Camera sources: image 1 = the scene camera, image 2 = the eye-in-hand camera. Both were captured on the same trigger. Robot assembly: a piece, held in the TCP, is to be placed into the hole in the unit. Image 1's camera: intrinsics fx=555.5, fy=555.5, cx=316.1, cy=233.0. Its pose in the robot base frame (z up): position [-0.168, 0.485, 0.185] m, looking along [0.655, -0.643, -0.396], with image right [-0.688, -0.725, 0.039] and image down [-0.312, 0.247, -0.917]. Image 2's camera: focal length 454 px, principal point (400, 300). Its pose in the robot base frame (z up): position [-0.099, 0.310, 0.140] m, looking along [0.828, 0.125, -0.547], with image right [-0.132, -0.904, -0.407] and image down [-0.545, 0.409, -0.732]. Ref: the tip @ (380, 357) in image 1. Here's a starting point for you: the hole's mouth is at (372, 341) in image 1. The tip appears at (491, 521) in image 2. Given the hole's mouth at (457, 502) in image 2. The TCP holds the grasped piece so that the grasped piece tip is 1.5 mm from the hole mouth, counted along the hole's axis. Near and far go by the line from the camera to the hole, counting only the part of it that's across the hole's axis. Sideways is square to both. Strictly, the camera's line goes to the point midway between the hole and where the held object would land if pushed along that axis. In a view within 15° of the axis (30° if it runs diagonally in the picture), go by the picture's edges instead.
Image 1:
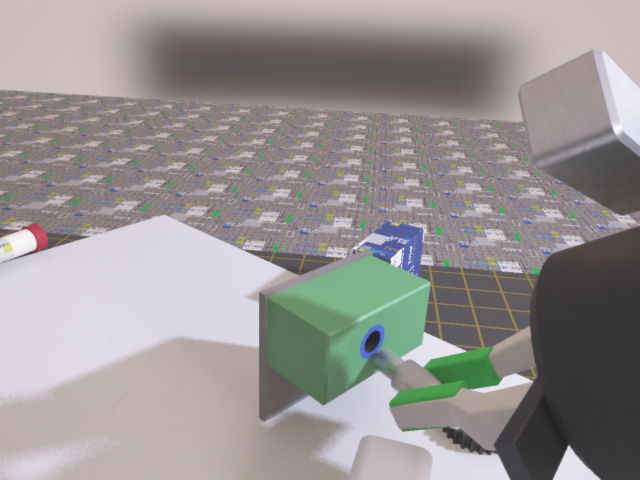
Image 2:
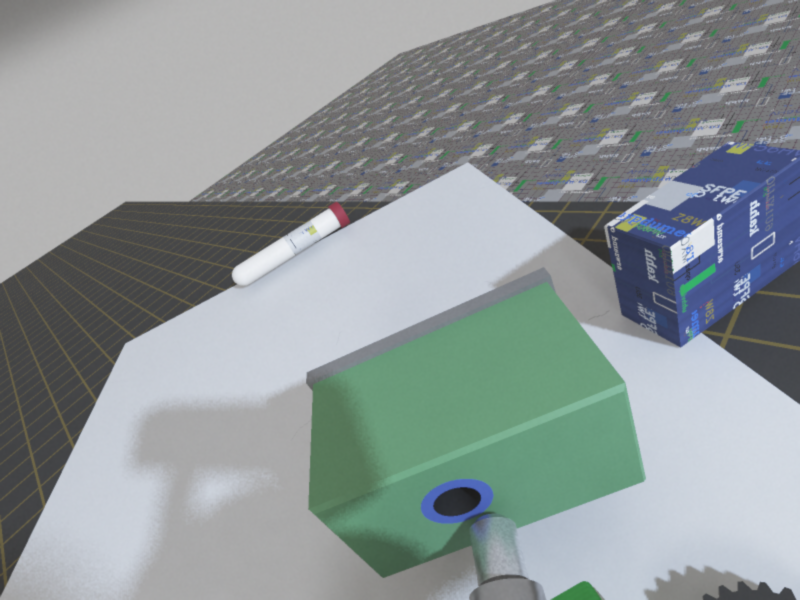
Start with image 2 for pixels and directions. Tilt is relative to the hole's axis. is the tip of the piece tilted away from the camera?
no
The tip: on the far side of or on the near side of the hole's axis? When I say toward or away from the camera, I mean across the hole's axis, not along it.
Far side
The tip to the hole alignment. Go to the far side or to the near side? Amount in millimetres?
Near side, 8.1 mm
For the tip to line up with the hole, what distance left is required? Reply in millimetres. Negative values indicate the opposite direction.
5.7
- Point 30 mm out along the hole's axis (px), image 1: (431, 375)
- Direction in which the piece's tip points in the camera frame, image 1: [-0.61, -0.36, 0.71]
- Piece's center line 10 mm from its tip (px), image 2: (501, 571)
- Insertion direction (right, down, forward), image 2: [-0.13, -0.55, 0.83]
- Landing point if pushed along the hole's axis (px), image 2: (489, 515)
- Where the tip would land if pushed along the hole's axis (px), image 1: (377, 355)
